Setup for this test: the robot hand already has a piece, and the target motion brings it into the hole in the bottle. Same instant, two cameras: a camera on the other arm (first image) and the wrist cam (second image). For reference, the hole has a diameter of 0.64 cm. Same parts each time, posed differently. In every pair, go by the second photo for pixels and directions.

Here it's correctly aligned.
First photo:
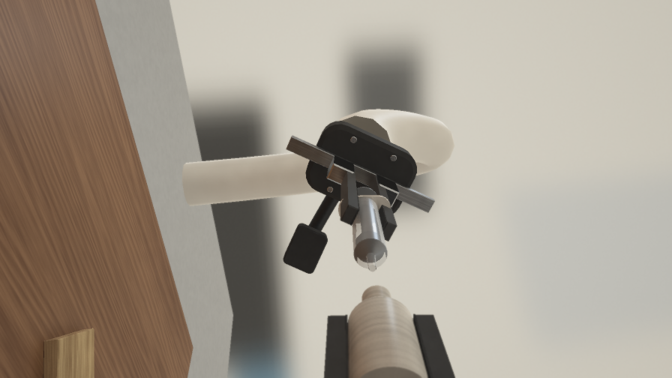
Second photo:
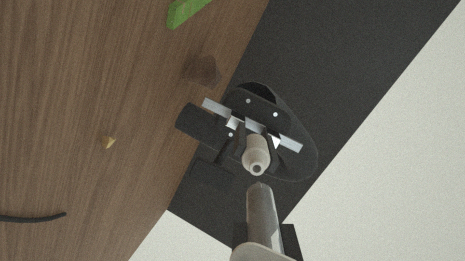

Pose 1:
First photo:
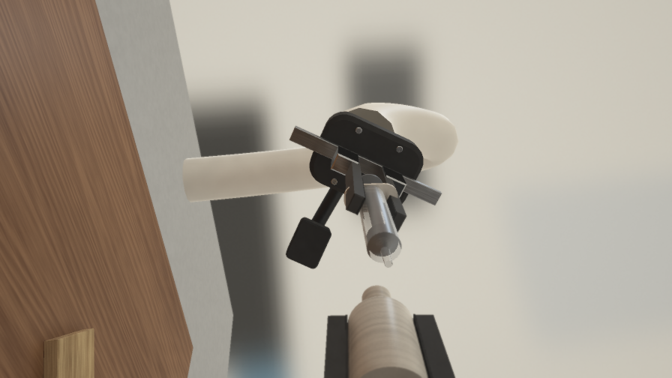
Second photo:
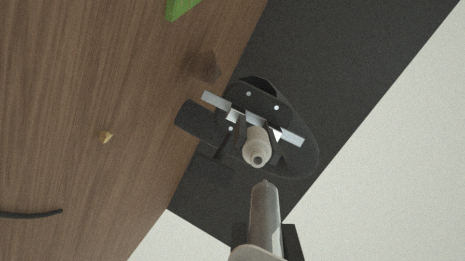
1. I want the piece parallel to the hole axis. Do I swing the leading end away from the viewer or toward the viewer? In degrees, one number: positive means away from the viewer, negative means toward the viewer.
+2
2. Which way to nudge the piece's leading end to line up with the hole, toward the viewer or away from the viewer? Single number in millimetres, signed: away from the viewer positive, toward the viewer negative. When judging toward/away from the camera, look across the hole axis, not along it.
-7.7
